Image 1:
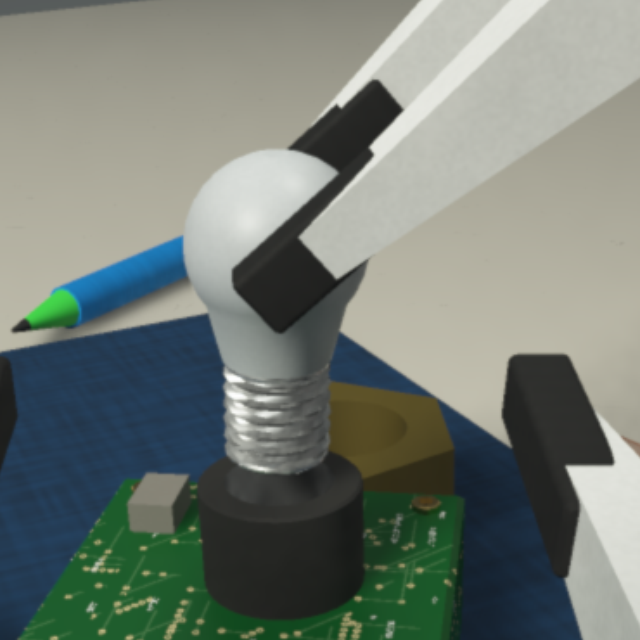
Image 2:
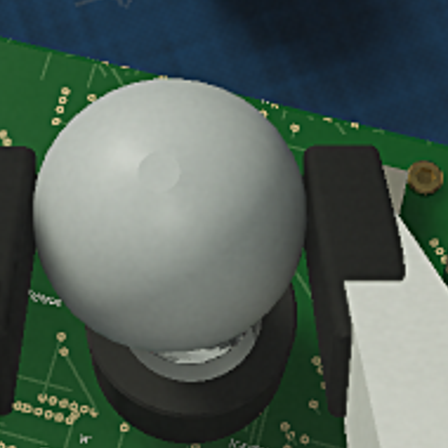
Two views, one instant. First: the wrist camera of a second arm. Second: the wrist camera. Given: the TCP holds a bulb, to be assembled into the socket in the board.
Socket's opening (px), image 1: [279, 479]
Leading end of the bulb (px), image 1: [277, 450]
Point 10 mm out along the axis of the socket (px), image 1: [275, 411]
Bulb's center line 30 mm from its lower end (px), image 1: [276, 234]
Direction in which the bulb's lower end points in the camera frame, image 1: [0.03, 0.88, 0.47]
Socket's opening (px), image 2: [190, 311]
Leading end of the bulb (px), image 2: [189, 299]
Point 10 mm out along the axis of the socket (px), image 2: [191, 284]
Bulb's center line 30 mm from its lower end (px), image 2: [168, 211]
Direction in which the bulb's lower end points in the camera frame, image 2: [0.11, 0.29, 0.95]
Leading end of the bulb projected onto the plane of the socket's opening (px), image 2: [188, 311]
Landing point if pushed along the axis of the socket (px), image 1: [278, 479]

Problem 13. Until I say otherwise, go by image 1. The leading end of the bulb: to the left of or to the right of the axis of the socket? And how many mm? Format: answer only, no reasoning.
0 mm

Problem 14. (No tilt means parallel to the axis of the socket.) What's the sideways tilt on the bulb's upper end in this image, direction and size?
Right, 2°

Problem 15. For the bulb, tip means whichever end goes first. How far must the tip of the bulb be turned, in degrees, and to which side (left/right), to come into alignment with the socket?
2 degrees, right

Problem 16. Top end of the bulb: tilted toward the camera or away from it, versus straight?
Toward

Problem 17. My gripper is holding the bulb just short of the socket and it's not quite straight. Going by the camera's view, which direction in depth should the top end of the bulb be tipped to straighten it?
Away from the camera
